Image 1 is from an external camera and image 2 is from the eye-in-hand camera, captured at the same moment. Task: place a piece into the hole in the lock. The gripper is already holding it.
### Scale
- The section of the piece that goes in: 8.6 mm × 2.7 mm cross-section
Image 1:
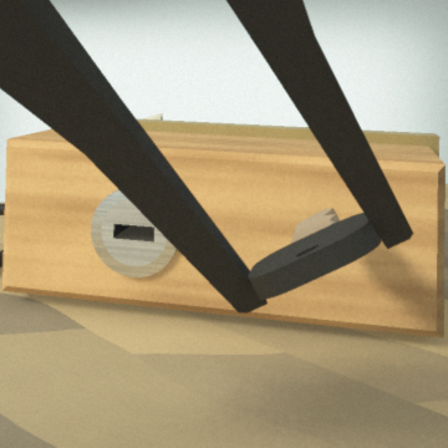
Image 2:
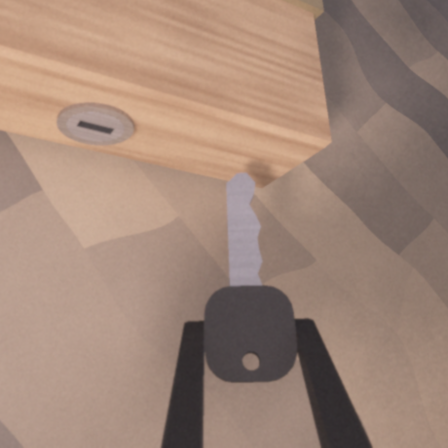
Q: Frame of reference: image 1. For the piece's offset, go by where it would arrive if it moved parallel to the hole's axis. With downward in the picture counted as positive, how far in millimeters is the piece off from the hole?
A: -6.0 mm
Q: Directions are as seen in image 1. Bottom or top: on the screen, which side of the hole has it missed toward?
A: top
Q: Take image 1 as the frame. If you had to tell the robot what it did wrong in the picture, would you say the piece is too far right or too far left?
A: I'd say it's too far right.
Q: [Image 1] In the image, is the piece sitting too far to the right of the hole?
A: Yes
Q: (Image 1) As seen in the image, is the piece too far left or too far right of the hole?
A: Too far right
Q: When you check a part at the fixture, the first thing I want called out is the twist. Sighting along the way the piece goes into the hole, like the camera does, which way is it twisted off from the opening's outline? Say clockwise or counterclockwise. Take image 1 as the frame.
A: counterclockwise
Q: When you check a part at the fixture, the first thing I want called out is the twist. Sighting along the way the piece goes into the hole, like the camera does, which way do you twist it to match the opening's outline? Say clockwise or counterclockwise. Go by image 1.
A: clockwise
